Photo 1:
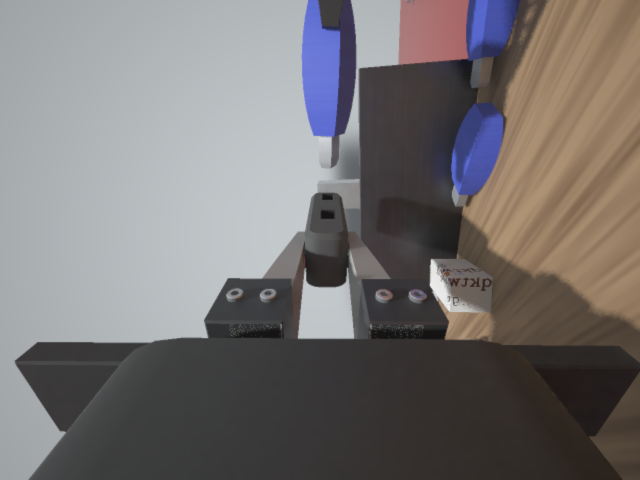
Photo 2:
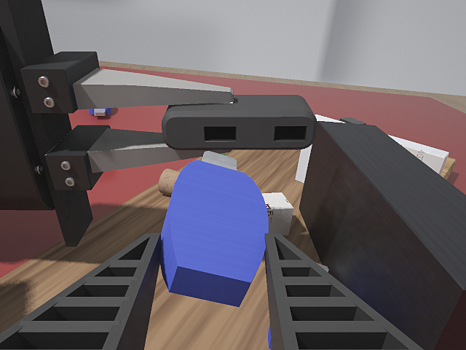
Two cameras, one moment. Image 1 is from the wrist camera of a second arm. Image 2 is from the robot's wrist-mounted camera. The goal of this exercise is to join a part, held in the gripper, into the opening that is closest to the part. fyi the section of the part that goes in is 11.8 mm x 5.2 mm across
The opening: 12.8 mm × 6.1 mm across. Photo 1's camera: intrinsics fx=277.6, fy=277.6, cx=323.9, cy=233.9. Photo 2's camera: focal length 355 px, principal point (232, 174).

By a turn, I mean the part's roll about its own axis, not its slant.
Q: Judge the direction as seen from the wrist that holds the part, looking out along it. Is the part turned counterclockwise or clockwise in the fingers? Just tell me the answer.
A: clockwise
